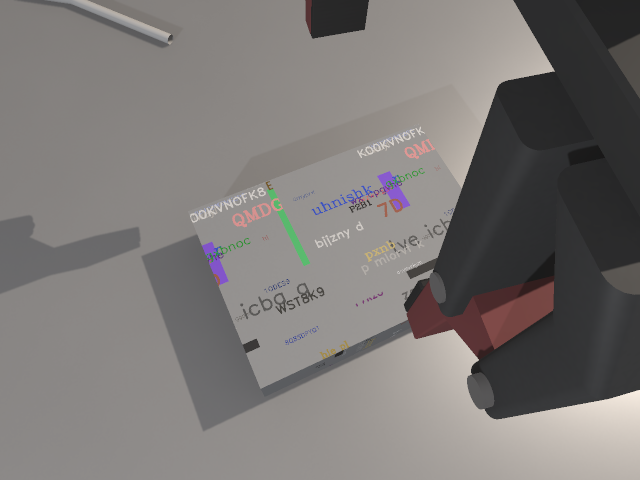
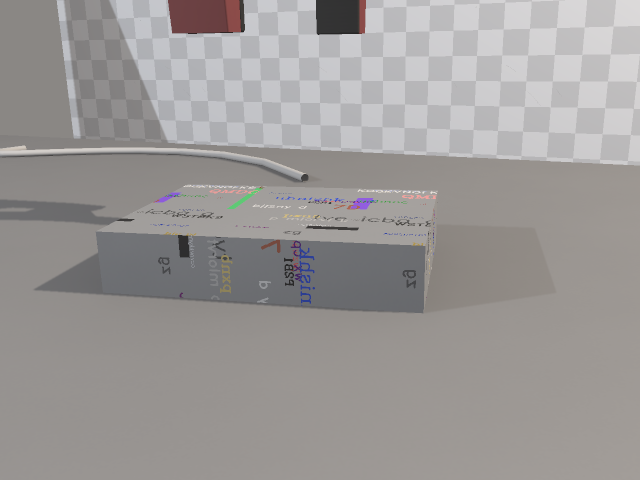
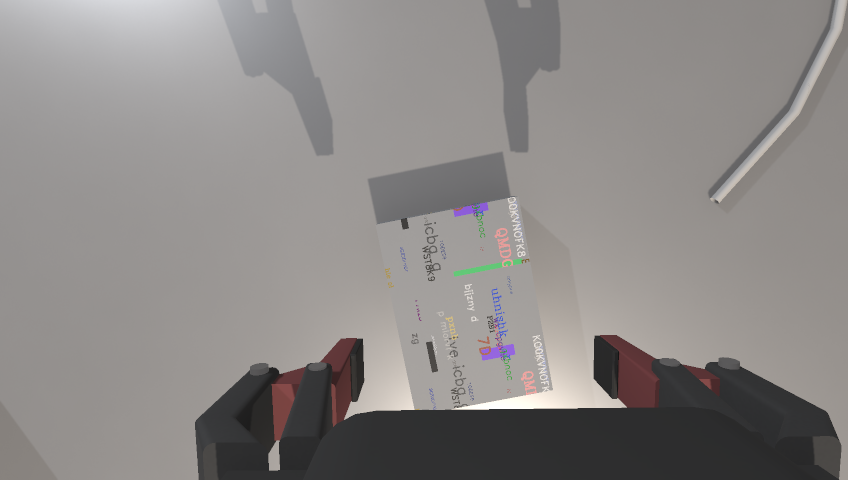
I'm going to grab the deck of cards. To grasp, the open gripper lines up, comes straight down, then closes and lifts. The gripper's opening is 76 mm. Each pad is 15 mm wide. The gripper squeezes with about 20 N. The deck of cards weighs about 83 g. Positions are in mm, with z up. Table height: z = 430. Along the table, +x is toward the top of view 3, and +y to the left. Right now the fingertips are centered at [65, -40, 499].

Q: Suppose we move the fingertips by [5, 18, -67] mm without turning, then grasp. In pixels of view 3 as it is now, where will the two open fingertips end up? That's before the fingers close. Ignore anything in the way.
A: [345, 299] and [502, 297]

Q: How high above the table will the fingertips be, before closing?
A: 2 mm

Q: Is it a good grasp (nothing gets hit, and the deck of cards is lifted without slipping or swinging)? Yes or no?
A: No

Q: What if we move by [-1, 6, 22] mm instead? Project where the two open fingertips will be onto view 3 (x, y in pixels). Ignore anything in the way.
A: [330, 390] and [600, 387]

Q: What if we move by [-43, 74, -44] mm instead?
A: [214, 416] and [384, 414]

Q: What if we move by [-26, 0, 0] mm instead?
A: [364, 433] and [590, 431]

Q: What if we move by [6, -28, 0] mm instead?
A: [448, 343] and [679, 340]
